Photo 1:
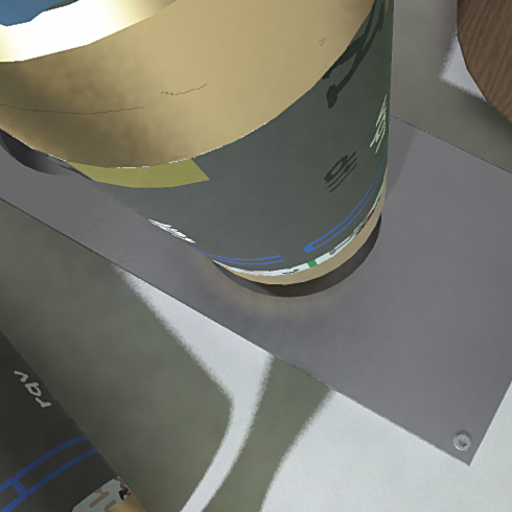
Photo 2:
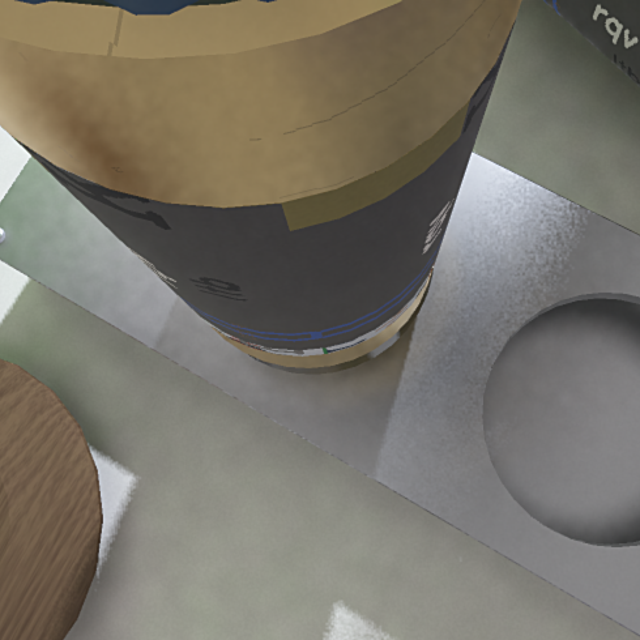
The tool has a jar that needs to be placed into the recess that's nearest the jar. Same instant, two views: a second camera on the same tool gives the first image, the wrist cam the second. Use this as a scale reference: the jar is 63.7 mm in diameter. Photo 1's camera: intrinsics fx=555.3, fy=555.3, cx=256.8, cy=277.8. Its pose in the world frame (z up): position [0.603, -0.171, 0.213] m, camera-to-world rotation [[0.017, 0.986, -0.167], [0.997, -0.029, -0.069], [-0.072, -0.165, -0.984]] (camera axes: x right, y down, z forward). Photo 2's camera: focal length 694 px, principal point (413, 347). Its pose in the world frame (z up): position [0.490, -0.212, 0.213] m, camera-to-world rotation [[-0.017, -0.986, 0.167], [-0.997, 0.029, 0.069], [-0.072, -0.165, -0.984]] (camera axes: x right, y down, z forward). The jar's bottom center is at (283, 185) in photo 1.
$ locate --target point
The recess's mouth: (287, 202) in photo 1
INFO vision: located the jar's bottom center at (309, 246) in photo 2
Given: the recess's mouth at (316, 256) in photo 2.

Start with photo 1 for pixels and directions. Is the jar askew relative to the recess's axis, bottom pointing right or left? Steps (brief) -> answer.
Bottom at (283, 185)
50 mm back along its center line: (246, 118)
If it were straight, that would be at (277, 113)
The difference has a component of 30.8 px left
At about 4.38 px/mm, that's 30.8 / 4.38 = 7.0 mm
Its back end leans asin(7.0 / 50) = 8° that way, so its bottom points right
Final answer: Right
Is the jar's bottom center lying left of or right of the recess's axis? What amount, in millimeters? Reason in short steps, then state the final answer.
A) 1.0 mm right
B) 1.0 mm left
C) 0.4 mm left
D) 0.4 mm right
Bottom at (283, 185), recess at (287, 202)
Gap along the axis ≈ 13.2 mm
Pushed straight in, it lands at (284, 198)
Its miss has a component of 3.0 px left
Scale that way ≈ 2.95 px/mm
Offset = 3.0 / 2.95 = 1.0 mm
Final answer: B
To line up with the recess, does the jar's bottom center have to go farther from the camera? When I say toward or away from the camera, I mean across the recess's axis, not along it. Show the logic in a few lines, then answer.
Photo 1: bottom at (283, 185), recess at (287, 202)
Photo 2: bottom at (309, 246), recess at (316, 256)
Let g be the gap along the axis, d the offset away from photo 1's camera, and s the offset to the right in photo 1
s ≈ -1.0 mm
In photo 1 it looks 5.2 mm out along the axis: 0.3 g + 0.95 d + 0.01 s = 5.2
In photo 2 it looks 3.1 mm out along the axis: 0.36 g - 0.79 d + 0.49 s = 3.1
Solving: g = 13.0 mm, d = 1.4 mm
Final answer: No
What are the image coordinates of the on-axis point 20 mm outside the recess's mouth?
(286, 182)
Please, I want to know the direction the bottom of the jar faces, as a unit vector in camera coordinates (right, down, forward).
[0.21, 0.15, 0.97]
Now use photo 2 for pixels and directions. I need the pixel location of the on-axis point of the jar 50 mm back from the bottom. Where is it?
(288, 159)
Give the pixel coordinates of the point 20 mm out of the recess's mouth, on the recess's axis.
(299, 233)
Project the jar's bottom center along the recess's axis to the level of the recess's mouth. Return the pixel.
(319, 261)
